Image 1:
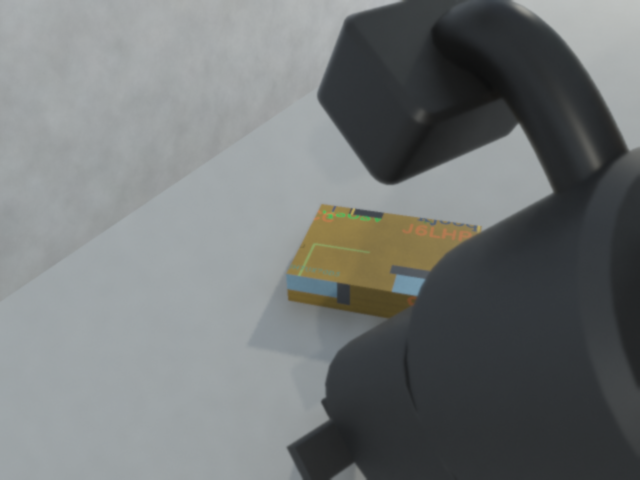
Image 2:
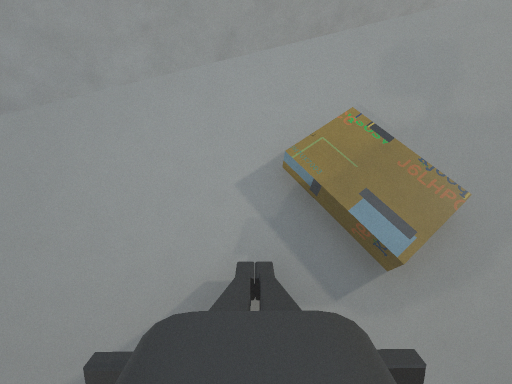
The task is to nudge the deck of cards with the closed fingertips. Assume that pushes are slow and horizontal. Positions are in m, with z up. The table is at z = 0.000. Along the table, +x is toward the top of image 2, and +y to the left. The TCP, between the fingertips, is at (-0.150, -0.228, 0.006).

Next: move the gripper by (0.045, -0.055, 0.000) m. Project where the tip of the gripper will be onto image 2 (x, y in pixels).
(349, 193)

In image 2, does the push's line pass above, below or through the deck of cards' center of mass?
Through it

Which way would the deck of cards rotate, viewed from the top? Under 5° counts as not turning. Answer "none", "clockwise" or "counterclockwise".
none

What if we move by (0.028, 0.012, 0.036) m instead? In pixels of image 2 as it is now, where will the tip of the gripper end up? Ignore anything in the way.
(227, 187)
